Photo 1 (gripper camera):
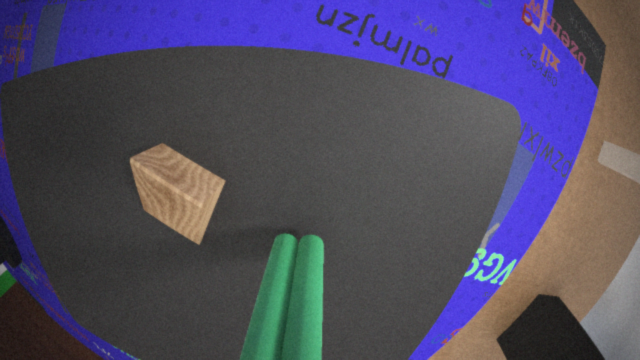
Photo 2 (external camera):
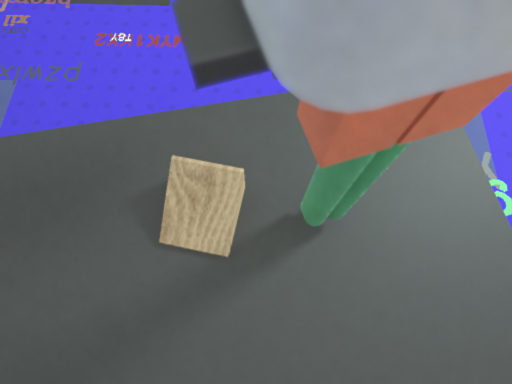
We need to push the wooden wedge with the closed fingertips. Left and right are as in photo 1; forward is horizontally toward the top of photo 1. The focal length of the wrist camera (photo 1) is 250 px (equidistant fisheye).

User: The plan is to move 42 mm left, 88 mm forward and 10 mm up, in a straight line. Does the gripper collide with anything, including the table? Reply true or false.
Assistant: false
